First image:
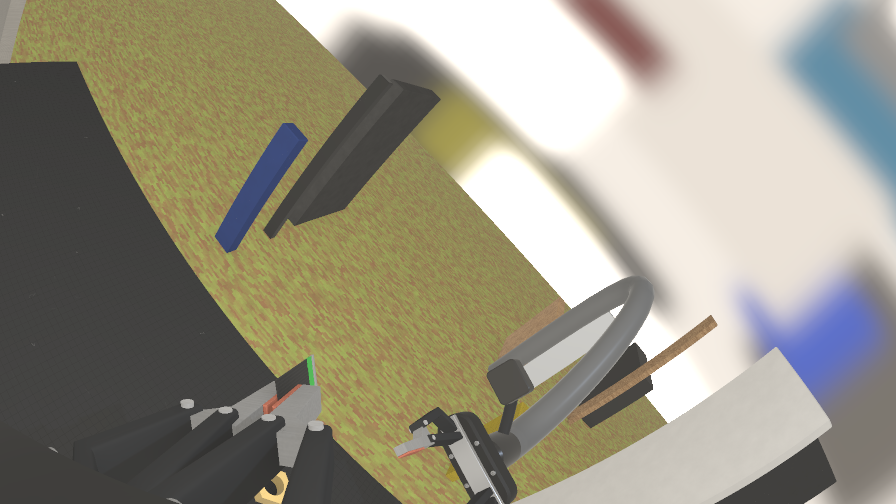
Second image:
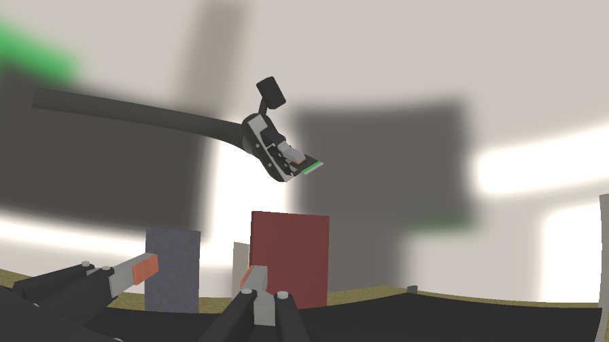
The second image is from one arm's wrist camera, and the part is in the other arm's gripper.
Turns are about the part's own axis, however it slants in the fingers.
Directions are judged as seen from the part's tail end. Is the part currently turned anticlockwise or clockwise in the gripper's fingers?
anticlockwise
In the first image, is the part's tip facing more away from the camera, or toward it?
away
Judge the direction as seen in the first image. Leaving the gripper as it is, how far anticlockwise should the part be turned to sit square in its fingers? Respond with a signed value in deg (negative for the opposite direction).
-6
